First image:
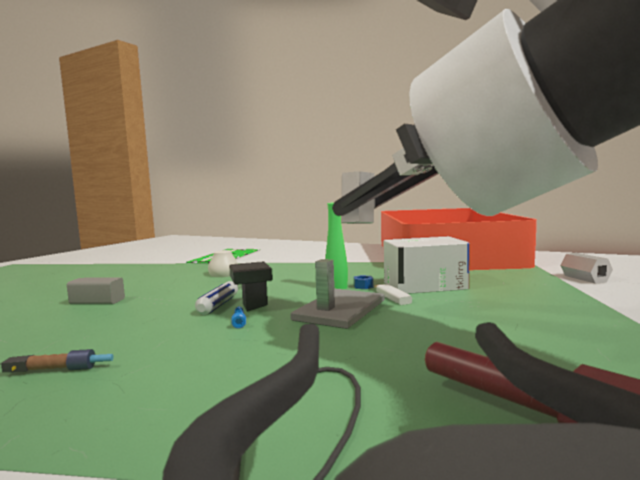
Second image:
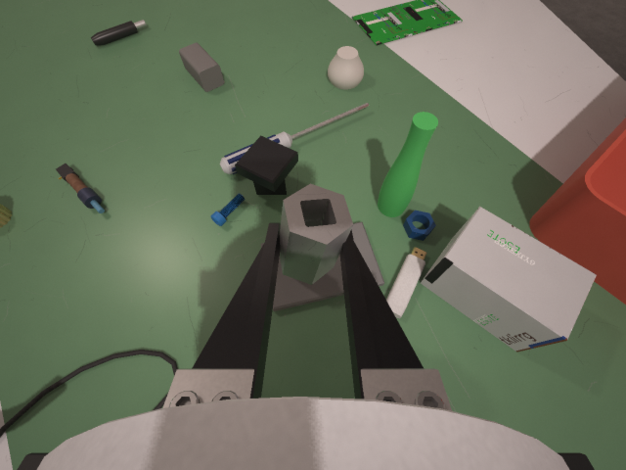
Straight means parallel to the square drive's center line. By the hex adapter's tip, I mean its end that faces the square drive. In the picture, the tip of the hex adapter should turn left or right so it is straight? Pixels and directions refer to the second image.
right
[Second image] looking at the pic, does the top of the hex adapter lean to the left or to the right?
right
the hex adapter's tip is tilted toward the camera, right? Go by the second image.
yes
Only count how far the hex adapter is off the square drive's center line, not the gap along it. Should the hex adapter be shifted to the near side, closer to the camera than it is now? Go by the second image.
No
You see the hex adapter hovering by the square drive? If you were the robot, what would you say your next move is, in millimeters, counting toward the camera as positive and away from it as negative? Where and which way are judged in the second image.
-22 mm
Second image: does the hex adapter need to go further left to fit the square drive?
yes
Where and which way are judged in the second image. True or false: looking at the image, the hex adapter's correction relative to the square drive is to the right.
False
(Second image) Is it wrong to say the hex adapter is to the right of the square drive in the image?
No
